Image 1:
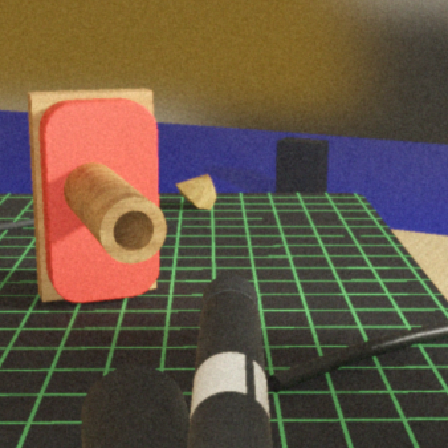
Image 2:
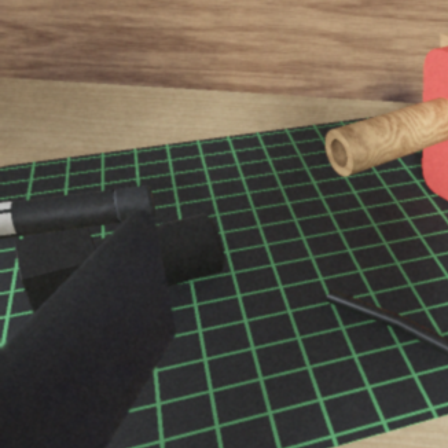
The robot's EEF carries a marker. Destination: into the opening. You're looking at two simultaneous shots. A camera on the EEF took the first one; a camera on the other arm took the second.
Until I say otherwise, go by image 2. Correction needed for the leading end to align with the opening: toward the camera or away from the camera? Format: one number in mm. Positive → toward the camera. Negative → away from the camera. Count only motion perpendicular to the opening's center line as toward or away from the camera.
-3
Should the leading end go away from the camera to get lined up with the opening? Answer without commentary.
Yes
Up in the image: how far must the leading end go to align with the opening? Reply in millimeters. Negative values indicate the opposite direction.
-5
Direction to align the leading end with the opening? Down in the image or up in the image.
Down
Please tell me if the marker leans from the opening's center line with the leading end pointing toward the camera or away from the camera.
Toward
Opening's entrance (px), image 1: [133, 230]
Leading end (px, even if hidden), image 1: [230, 299]
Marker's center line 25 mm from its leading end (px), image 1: [230, 342]
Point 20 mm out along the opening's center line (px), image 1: [151, 248]
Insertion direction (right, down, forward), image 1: [-0.36, -0.25, 0.90]
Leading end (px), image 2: [153, 201]
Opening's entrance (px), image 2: [339, 153]
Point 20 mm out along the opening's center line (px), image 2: [299, 166]
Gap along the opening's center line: 82 mm
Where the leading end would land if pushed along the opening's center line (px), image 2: [338, 142]
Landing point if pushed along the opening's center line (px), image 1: [134, 213]
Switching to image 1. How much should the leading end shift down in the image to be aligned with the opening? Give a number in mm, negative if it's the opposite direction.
5
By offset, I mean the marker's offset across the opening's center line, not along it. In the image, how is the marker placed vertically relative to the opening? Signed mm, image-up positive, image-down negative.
+5 mm
